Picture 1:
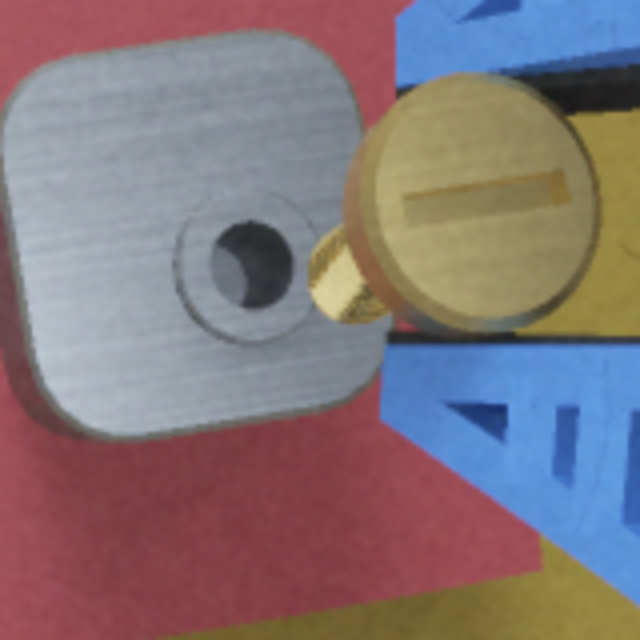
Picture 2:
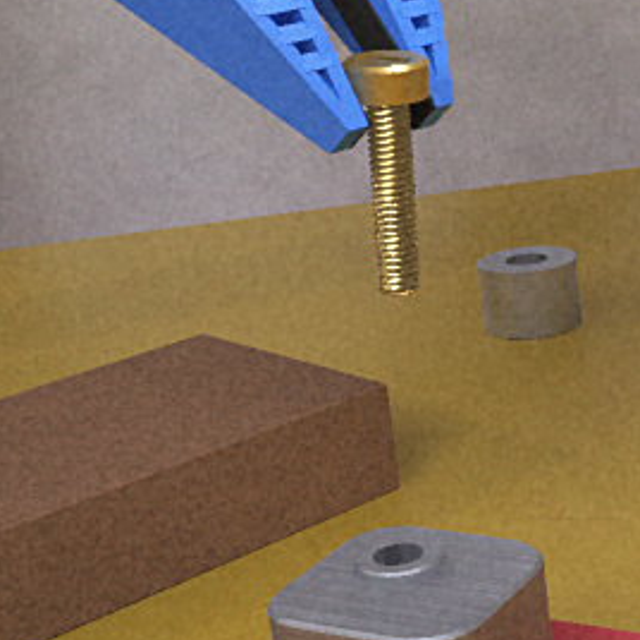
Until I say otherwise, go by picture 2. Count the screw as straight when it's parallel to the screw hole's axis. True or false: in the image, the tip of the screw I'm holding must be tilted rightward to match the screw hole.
True

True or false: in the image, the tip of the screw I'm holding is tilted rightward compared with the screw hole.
False

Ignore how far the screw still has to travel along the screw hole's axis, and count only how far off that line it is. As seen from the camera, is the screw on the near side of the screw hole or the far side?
far

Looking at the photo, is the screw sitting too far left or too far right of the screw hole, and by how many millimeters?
Too far right, 4.9 mm

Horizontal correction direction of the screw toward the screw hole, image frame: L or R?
L

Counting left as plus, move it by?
4.9 mm

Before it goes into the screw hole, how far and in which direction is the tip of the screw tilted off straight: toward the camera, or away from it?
4.4° away from the camera

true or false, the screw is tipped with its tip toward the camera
false

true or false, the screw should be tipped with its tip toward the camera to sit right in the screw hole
true
